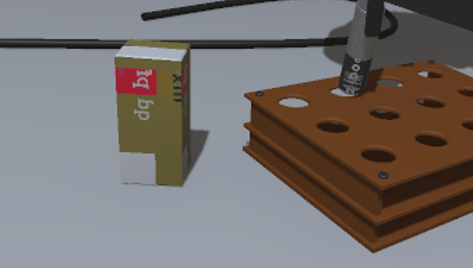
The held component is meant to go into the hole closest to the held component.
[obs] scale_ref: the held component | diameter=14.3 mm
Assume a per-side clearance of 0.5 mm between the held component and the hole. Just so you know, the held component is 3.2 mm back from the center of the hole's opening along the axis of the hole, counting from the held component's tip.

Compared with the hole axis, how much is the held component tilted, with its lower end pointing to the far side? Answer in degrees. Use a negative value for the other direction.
+16
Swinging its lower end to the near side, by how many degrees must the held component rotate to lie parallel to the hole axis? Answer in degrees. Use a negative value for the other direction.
+16
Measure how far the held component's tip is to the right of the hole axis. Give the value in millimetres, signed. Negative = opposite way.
+3.3
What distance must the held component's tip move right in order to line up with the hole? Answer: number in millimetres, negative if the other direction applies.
-3.3
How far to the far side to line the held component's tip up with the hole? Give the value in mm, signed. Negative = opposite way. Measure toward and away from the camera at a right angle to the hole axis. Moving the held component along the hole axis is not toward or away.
+3.1
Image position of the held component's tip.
[351, 87]
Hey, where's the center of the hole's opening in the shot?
[344, 90]
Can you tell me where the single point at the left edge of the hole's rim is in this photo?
[330, 88]
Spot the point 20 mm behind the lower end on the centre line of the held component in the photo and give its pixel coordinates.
[358, 56]
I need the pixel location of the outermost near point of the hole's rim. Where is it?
[344, 95]
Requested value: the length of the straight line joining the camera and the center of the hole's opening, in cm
34.6 cm
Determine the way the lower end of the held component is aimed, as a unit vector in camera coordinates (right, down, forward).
[-0.20, 0.75, 0.63]
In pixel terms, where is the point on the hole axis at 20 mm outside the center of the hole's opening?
[348, 54]
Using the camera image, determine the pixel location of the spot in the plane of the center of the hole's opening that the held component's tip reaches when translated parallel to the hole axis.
[350, 93]
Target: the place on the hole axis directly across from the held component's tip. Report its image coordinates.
[345, 84]
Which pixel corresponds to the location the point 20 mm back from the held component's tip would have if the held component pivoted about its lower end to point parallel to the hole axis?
[355, 51]
